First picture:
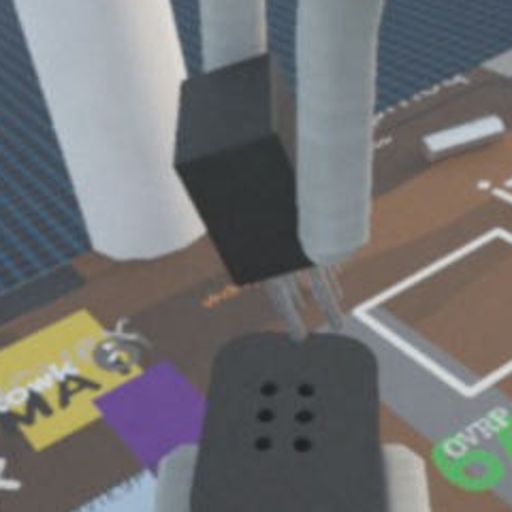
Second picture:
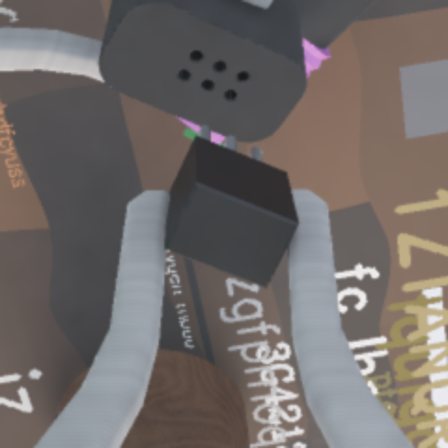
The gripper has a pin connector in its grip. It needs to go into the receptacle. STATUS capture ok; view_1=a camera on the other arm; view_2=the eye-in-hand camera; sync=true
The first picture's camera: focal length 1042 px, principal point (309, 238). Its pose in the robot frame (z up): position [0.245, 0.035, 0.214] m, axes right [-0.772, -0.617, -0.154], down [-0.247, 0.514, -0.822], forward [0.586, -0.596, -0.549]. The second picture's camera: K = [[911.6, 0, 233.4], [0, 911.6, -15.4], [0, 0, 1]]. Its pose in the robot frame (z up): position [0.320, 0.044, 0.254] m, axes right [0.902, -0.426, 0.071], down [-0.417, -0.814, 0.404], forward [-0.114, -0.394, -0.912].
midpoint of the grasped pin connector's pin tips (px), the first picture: (316, 302)
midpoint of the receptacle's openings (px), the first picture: (284, 415)
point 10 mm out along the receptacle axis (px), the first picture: (282, 329)
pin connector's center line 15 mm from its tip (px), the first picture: (256, 172)
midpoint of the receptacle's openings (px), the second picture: (213, 76)
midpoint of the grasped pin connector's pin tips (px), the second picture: (224, 153)
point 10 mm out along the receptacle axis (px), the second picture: (211, 125)
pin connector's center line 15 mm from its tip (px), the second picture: (229, 206)
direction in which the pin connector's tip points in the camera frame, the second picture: [-0.04, -0.21, 0.98]
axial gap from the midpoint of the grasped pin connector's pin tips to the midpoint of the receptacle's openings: 10.5 mm
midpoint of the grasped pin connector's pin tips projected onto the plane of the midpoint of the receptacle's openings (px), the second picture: (225, 100)
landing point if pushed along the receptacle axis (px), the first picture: (316, 391)
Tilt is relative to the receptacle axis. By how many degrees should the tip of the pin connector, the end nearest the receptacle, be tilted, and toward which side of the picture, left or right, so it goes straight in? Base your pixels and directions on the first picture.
19° to the left
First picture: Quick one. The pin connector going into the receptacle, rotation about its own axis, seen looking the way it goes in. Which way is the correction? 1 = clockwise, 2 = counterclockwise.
1
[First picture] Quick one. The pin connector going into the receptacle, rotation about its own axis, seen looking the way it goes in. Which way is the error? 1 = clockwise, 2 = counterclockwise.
2
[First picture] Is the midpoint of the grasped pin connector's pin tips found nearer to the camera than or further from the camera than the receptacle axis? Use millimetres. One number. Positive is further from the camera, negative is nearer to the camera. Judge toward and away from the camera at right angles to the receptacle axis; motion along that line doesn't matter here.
3.2
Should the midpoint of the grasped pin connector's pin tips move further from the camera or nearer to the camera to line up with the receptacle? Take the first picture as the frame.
nearer
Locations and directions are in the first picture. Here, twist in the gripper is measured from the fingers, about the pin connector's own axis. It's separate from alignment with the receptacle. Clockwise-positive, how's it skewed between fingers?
+25°
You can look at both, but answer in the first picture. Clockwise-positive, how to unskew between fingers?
-25°
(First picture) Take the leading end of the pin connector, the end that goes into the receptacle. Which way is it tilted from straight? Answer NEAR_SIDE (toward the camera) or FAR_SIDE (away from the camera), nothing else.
FAR_SIDE
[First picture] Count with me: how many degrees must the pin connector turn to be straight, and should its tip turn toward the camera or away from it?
6 degrees, toward the camera.
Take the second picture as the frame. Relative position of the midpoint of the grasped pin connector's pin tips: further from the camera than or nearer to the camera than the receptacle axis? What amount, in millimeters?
further, 3.9 mm
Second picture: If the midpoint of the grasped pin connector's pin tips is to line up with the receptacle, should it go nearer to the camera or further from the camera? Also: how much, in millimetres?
nearer, 3.9 mm
